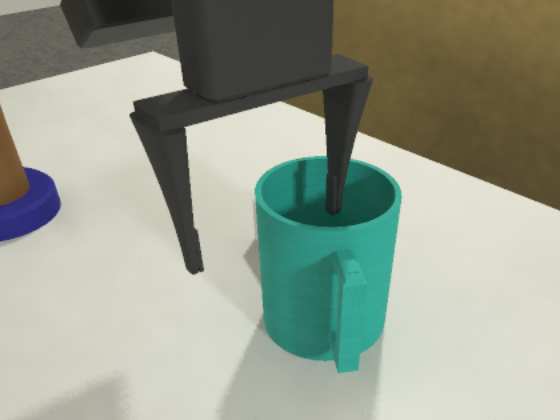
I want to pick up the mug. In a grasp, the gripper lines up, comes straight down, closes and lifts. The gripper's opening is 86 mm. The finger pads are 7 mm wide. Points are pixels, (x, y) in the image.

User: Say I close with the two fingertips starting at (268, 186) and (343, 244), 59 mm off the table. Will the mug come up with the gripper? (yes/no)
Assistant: yes
